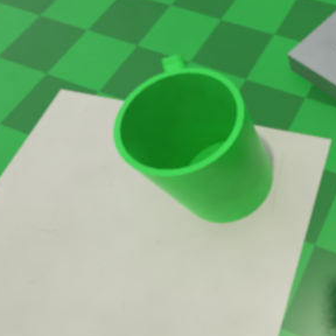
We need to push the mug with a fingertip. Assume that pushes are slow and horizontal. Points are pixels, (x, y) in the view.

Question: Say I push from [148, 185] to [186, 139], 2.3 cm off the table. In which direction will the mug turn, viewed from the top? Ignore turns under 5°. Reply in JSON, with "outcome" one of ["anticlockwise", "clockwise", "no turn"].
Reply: {"outcome": "clockwise"}
